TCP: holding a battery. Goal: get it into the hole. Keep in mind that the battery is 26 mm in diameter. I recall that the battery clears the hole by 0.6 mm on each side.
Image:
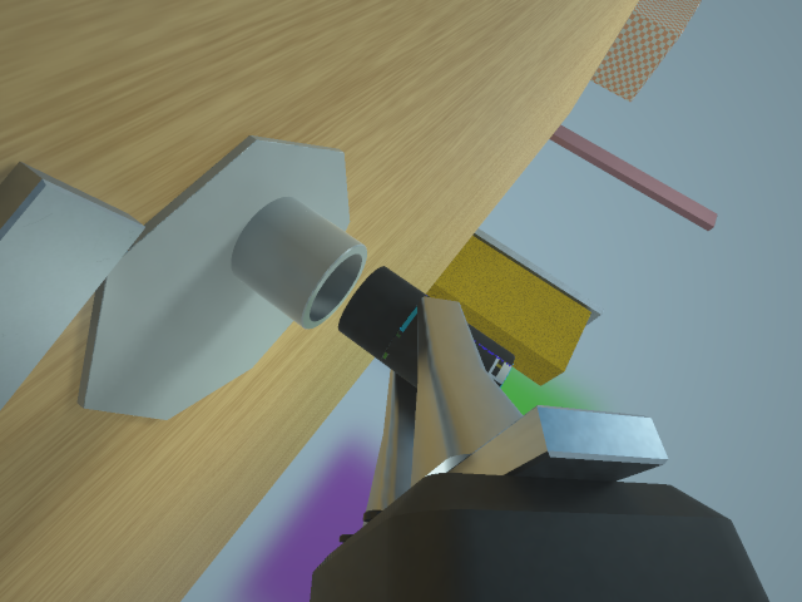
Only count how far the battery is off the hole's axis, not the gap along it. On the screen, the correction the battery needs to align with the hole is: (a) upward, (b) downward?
(b) downward

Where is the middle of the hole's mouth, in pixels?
(337, 288)

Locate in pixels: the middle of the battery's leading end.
(362, 298)

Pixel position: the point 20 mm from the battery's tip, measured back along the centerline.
(411, 333)

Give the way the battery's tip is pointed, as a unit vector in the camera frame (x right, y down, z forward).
[-0.81, -0.57, 0.15]

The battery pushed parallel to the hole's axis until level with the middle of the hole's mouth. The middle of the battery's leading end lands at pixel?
(340, 282)
